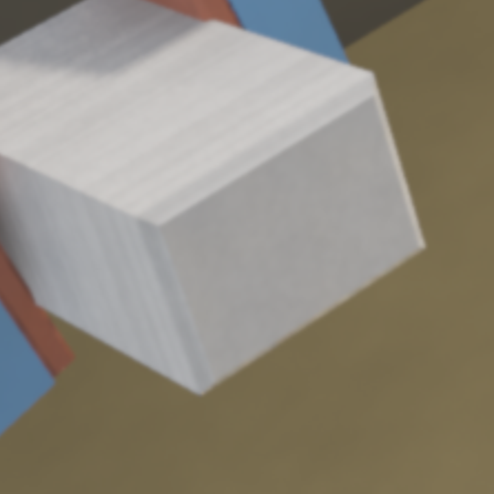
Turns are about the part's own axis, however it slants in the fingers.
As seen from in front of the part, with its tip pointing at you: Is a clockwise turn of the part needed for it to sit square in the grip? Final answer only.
No
